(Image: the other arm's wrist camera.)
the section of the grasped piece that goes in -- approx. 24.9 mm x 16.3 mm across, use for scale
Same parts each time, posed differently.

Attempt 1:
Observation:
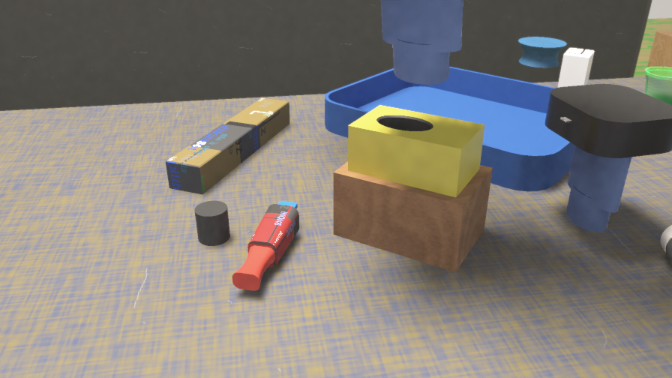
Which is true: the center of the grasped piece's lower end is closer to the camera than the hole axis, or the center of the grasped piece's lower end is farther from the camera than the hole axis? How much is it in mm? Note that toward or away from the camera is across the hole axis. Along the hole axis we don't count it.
4 mm closer
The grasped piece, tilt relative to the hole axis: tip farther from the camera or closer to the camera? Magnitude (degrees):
9.7° farther
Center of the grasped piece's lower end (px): (420, 75)
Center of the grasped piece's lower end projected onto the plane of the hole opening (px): (417, 127)

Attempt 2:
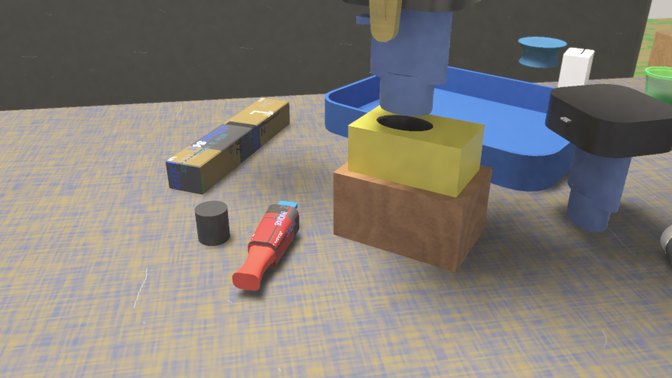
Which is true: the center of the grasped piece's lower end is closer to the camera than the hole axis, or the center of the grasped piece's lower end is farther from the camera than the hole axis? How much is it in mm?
0 mm
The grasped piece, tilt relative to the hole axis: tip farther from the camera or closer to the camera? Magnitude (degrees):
0.0°
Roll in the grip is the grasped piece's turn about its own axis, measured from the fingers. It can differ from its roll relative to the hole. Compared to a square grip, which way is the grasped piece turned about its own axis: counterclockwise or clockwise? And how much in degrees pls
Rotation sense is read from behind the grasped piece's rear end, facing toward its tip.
0.0°
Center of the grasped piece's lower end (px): (405, 109)
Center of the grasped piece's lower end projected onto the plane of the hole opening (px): (404, 122)

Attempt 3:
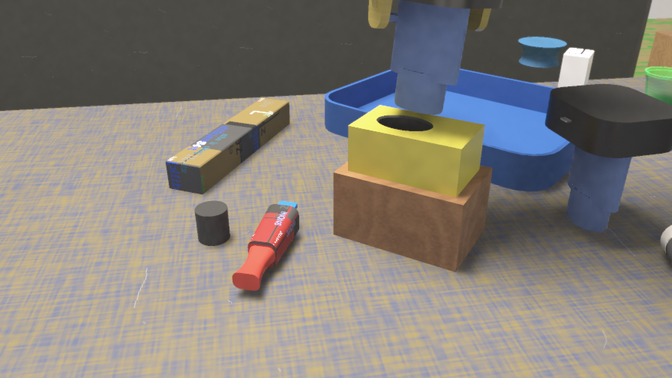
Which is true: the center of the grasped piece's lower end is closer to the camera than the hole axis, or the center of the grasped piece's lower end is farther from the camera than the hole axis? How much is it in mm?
8 mm farther
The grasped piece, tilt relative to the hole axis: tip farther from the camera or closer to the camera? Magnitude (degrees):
5.3° closer
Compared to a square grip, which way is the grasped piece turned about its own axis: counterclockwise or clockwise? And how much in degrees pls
19.1° counterclockwise
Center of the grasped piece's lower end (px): (417, 107)
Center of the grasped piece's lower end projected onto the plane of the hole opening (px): (416, 117)
